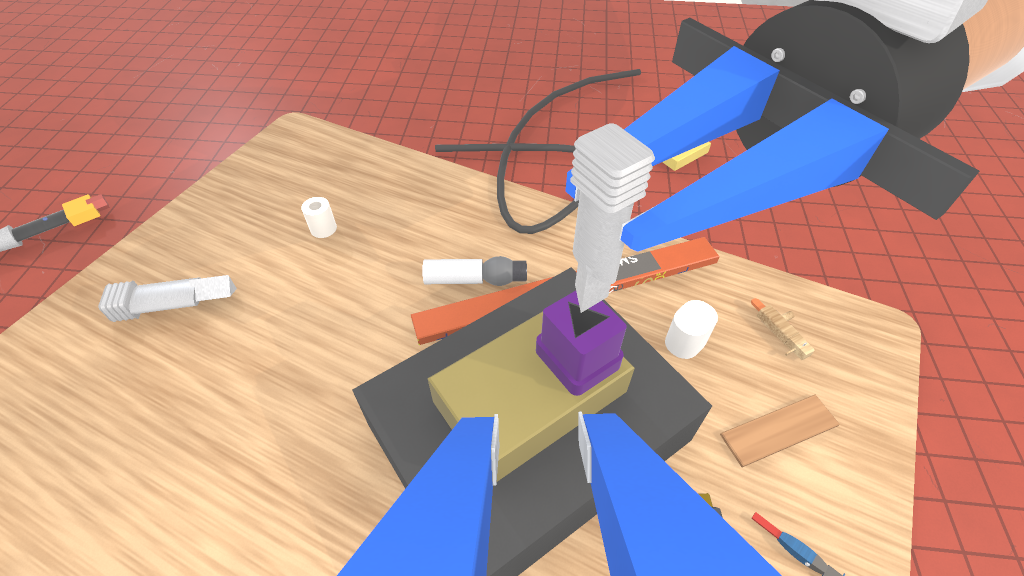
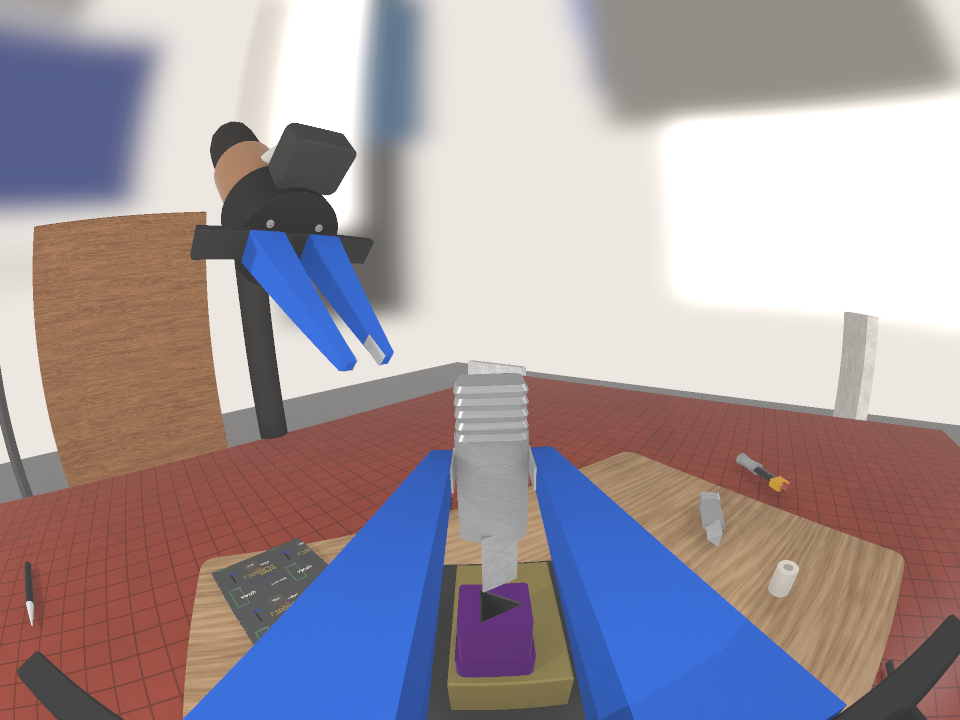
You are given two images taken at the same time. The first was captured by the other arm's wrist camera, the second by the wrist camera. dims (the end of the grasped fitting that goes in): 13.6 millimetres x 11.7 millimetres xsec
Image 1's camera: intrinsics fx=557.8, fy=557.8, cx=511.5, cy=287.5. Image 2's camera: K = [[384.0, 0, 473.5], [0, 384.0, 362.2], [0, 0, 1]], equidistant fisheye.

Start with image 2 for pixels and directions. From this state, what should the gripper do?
It's lined up and straight, so push it straight in.
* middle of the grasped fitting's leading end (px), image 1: [587, 298]
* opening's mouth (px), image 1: [584, 318]
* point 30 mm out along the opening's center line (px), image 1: [592, 269]
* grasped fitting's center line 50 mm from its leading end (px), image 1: [605, 201]
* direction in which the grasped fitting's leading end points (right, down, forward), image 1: [0.00, 0.63, 0.78]
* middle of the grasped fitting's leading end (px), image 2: [494, 579]
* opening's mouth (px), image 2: [494, 604]
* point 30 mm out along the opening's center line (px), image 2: [493, 542]
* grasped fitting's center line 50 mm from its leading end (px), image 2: [491, 450]
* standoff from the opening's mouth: 13.1 mm
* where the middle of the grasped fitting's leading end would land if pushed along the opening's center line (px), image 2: [494, 604]
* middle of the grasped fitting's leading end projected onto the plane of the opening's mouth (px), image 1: [584, 318]
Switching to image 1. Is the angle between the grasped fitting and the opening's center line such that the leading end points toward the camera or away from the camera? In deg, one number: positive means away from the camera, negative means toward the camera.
0
